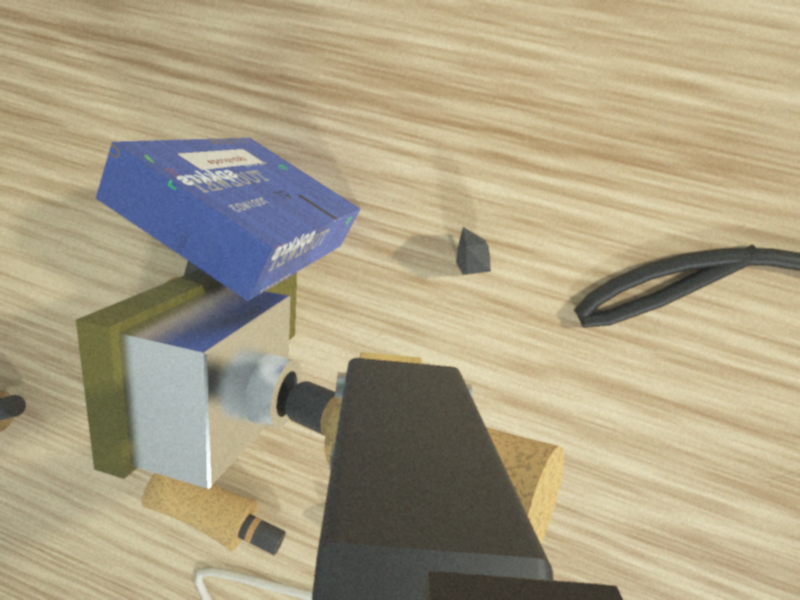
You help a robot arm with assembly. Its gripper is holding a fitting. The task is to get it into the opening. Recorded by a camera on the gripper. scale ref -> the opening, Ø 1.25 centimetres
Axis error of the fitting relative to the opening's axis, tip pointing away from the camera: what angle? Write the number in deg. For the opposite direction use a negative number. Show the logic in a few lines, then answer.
If it were straight, the fitting would be seen about 70° from end-on
It's seen about 52° from end-on
Its tail end leans 70 - 52 = 18° nearer to the camera, so its tip points further from the camera
Answer: 18
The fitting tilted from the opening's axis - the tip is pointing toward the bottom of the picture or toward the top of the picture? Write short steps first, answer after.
Tip at (299, 400)
50 mm back along its center line: (454, 466)
If it were straight, that would be at (472, 442)
The difference has a component of 25.5 px toward the bottom of the picture
At about 4.14 px/mm, that's 25.5 / 4.14 = 6.2 mm
Its tail end leans asin(6.2 / 50) = 7° that way, so its tip points toward the top of the picture
Answer: up
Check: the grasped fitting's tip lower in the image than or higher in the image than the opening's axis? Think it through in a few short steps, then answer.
Tip at (299, 400), opening at (287, 393)
Gap along the axis ≈ 4.9 mm
Pushed straight in, it lands at (284, 396)
Its miss has a component of 3.6 px toward the bottom of the picture
Scale that way ≈ 3.53 px/mm
Offset = 3.6 / 3.53 = 1.0 mm
Answer: lower
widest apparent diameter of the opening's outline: 44 px
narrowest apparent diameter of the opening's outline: 16 px
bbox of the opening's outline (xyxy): [277, 372, 296, 414]
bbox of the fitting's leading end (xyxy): [285, 381, 313, 420]
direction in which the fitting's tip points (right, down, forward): [-0.82, -0.20, 0.54]
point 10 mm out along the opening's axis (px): (318, 401)
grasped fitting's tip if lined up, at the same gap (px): (302, 397)
